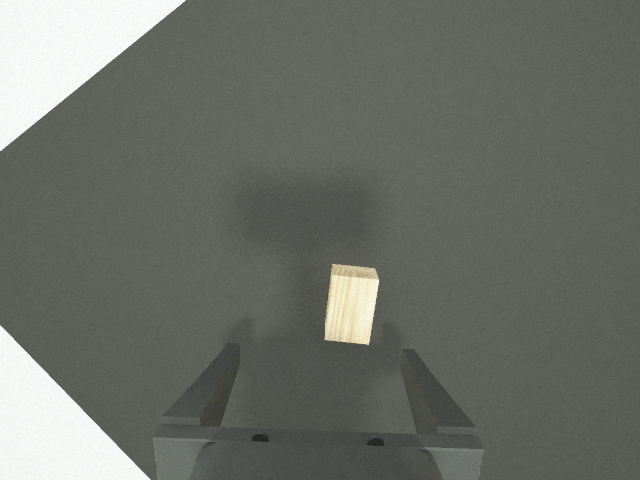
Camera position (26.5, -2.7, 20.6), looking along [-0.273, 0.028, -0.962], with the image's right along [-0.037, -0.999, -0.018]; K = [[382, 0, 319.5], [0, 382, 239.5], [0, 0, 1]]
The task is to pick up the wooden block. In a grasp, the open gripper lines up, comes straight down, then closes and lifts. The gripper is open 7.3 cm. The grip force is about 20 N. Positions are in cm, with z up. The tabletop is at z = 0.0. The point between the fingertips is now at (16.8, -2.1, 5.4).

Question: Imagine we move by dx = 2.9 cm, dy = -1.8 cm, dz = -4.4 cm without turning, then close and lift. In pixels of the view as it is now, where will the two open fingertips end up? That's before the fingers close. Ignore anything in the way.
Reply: (286, 259) and (421, 264)

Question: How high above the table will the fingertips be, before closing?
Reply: 1.0 cm

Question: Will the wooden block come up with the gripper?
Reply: No

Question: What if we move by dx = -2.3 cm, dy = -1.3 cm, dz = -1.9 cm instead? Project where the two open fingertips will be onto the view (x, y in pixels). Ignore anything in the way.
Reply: (278, 371) and (420, 375)

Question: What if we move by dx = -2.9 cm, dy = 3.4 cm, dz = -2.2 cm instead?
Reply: (189, 379) and (327, 384)

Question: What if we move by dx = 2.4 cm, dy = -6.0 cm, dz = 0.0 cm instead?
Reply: (372, 301) and (542, 306)
